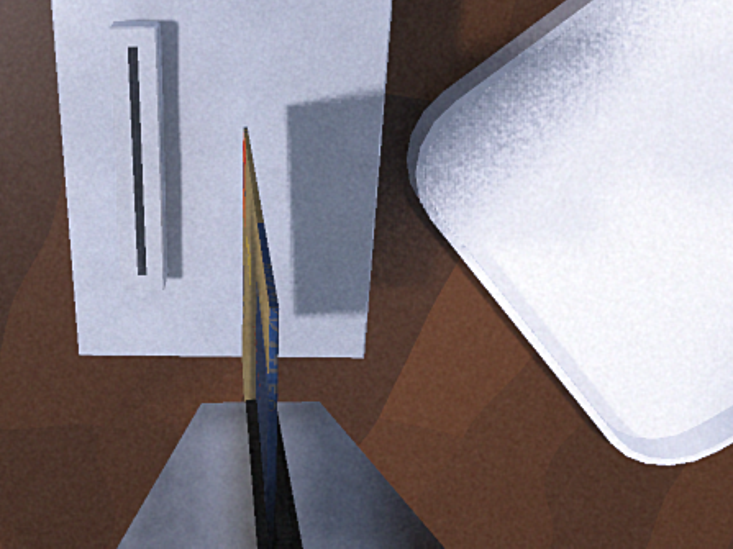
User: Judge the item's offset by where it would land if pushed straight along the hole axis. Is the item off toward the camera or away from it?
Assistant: away
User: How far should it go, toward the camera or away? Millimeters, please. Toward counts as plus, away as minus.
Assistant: +10 mm
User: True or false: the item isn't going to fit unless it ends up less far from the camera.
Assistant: True
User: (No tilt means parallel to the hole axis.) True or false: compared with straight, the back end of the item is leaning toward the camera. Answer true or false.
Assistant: true
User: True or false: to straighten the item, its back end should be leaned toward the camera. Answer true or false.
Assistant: false
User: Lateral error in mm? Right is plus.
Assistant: 26 mm
